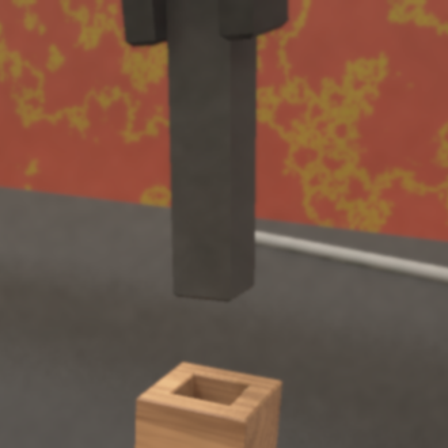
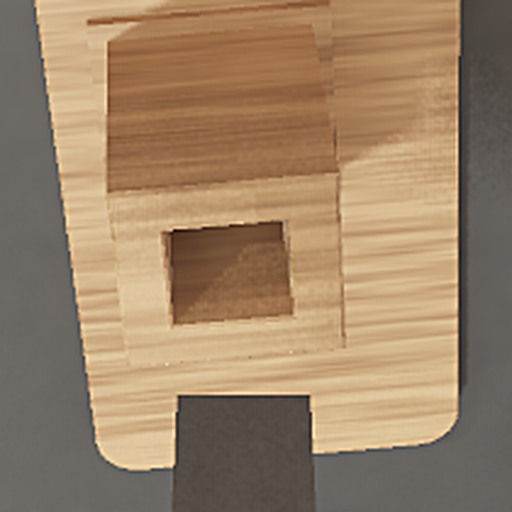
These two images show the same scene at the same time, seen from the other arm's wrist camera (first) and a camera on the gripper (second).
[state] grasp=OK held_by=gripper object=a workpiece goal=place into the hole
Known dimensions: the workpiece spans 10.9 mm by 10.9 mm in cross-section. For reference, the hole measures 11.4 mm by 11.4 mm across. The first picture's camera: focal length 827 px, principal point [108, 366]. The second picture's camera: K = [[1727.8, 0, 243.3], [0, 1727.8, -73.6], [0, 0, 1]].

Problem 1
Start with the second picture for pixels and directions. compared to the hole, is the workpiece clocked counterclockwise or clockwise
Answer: clockwise

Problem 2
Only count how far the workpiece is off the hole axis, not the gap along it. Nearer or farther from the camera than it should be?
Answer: farther

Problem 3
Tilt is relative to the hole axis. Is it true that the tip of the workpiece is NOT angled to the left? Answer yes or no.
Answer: yes

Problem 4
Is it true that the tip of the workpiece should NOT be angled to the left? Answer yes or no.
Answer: no
